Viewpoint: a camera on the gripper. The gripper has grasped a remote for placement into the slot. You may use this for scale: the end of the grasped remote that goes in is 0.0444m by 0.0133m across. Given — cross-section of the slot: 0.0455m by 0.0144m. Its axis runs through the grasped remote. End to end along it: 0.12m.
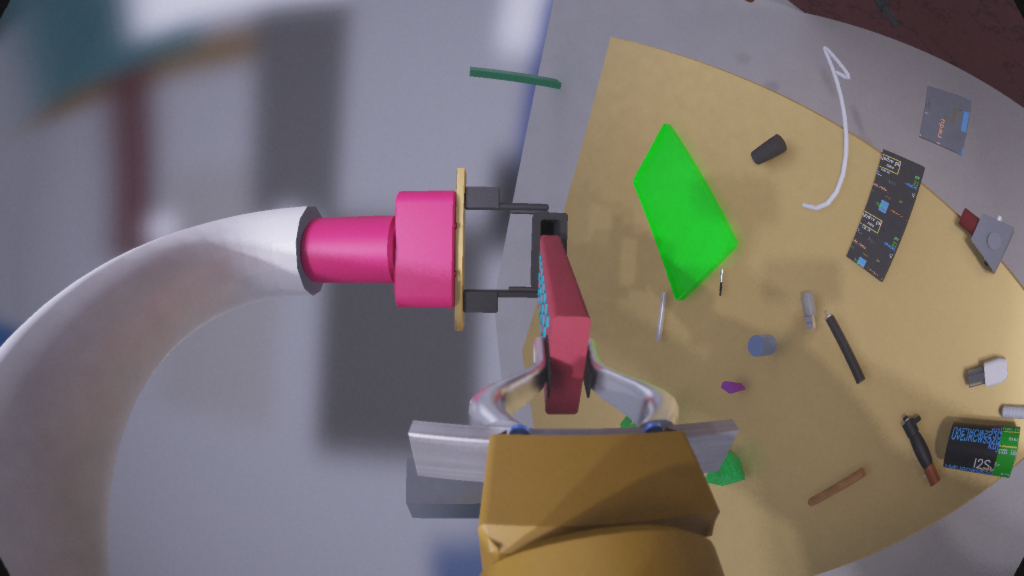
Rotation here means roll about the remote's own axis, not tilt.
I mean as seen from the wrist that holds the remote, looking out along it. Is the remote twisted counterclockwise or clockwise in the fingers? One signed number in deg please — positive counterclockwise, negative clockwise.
0
